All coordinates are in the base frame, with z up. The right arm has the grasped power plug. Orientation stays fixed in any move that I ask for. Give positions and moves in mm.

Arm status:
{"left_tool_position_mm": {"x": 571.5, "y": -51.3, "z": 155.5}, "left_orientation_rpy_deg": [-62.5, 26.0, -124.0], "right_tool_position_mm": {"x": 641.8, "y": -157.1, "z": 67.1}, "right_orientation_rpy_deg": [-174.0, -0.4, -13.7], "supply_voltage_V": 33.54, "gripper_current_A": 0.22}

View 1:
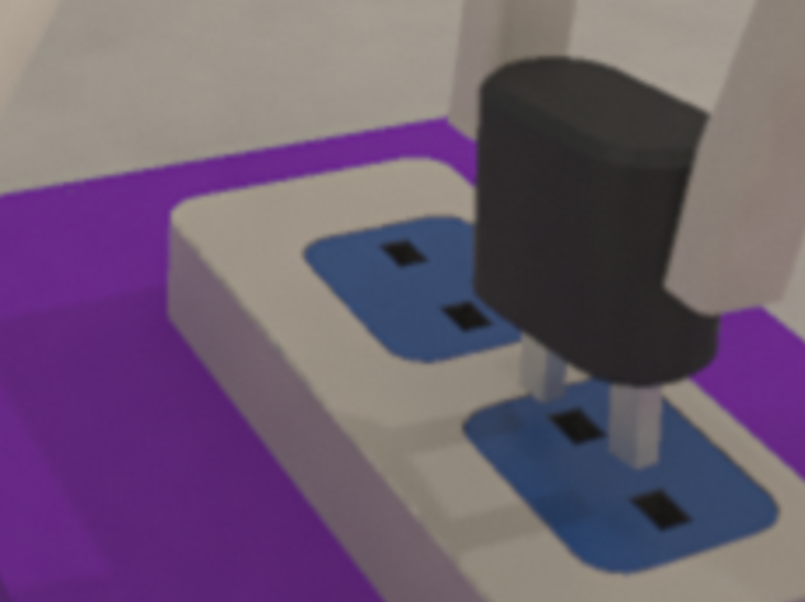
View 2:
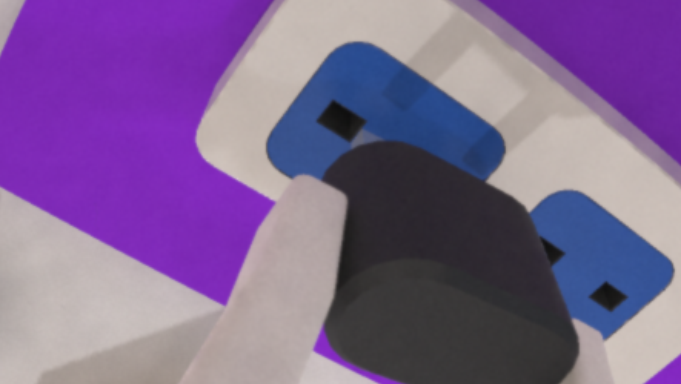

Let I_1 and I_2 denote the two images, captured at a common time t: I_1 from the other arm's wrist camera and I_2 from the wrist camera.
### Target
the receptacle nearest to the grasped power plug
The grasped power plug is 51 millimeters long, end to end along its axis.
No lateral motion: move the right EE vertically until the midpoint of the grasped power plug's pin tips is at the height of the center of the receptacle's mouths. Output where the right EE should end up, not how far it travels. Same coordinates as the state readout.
{"x": 641.8, "y": -157.1, "z": 62.9}
